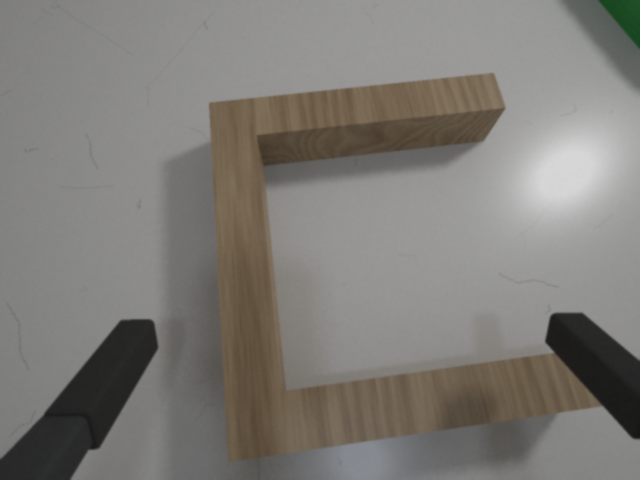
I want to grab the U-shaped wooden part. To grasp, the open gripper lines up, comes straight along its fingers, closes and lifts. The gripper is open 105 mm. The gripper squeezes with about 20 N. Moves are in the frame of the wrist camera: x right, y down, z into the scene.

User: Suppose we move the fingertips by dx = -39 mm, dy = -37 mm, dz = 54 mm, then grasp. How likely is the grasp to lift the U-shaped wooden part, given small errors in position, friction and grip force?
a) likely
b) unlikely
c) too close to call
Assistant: a

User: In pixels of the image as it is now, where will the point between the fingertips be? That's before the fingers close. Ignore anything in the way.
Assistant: [244, 209]

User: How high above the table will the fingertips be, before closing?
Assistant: 7 mm
